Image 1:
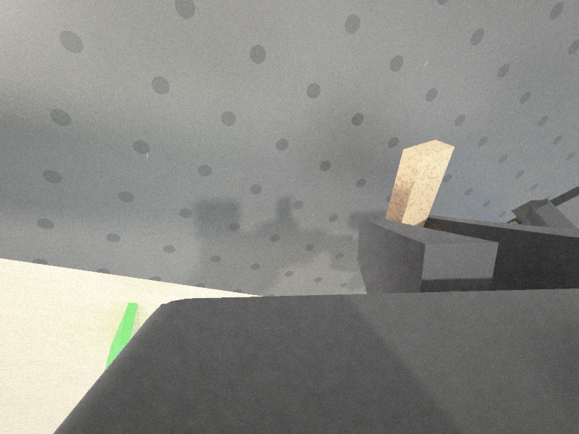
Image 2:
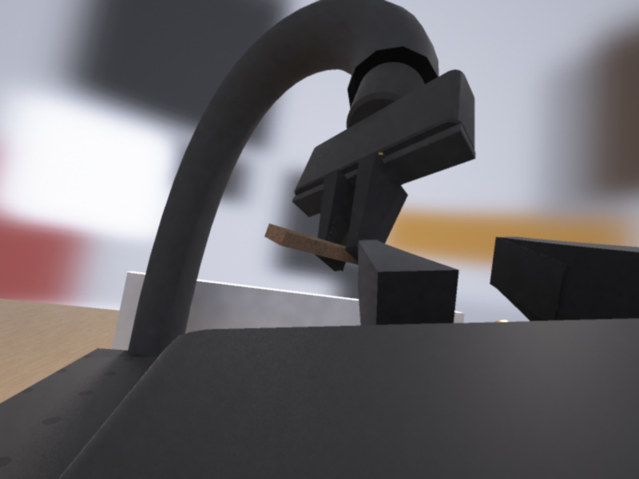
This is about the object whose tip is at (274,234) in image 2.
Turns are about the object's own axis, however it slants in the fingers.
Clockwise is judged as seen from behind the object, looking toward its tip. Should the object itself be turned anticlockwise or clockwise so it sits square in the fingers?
clockwise
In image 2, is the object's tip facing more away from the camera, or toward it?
toward
